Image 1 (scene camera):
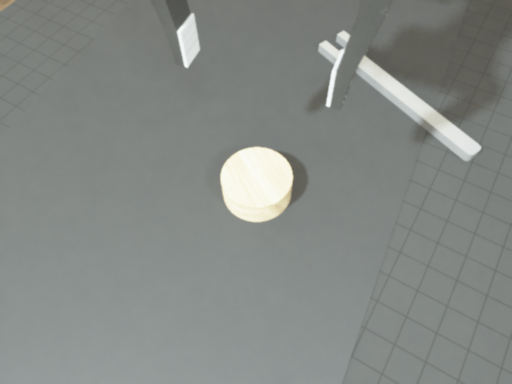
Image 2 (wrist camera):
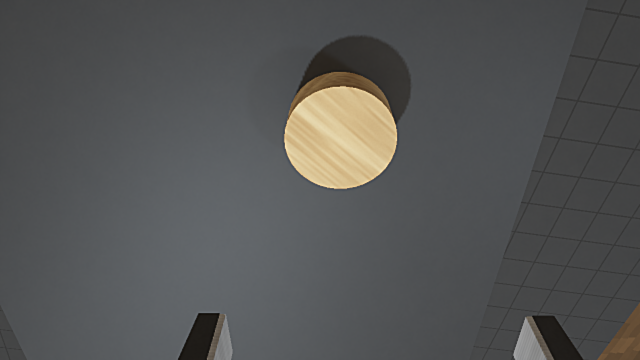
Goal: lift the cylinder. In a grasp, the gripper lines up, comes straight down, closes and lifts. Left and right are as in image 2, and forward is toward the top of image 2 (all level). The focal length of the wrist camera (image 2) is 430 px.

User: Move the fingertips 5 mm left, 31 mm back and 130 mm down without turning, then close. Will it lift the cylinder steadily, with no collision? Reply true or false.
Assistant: false

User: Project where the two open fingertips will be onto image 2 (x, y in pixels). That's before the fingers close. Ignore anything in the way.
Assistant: [270, 190] and [415, 190]

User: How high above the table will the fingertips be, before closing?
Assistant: 15 mm

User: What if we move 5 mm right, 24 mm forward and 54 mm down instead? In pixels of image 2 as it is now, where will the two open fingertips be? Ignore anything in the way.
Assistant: [266, 175] and [494, 175]

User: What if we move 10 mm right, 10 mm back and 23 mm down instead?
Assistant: [274, 299] and [517, 301]

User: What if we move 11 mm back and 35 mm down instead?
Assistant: [251, 278] and [477, 279]
